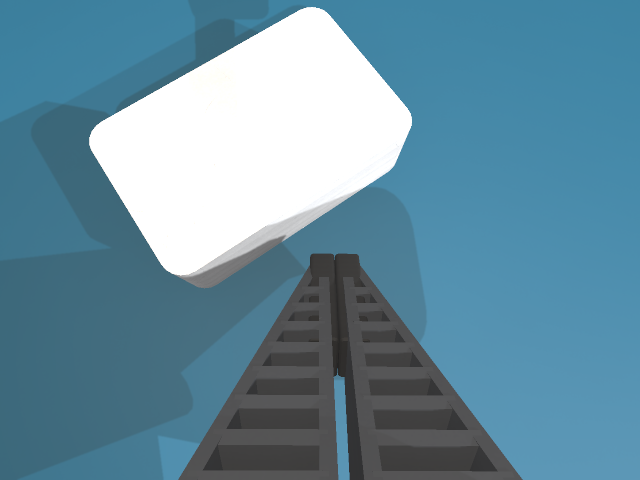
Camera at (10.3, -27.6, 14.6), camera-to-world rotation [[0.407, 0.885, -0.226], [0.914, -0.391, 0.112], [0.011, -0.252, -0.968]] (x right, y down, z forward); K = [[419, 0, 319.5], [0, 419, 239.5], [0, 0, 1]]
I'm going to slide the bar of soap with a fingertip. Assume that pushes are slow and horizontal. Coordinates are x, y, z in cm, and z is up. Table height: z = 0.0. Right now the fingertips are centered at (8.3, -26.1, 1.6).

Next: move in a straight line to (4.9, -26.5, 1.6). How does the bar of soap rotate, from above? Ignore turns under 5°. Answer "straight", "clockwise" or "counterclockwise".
straight

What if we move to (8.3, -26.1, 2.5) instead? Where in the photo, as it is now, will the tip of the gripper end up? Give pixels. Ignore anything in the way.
(334, 265)

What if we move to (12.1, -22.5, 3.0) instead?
(515, 334)
